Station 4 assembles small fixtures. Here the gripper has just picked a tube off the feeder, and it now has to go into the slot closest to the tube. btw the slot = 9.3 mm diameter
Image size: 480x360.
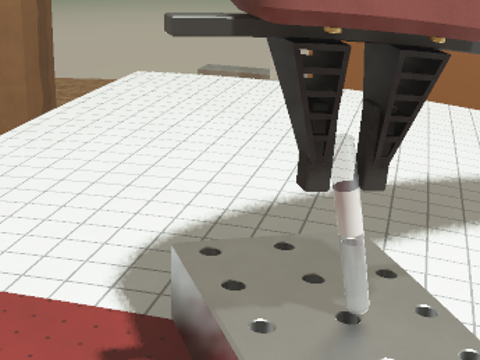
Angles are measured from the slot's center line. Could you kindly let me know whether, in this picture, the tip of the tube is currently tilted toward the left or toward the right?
The tip is tilted toward the right.
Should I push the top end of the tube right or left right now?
Right
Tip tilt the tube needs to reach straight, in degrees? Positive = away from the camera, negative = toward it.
-9°
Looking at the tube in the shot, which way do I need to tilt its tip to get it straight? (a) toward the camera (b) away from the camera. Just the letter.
a
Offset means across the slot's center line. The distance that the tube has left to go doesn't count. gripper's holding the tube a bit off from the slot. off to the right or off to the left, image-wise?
to the right
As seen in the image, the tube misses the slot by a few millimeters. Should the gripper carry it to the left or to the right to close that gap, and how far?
To the left, 3 mm
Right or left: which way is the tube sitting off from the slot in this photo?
right
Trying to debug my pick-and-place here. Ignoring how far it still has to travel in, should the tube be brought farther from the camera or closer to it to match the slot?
Closer
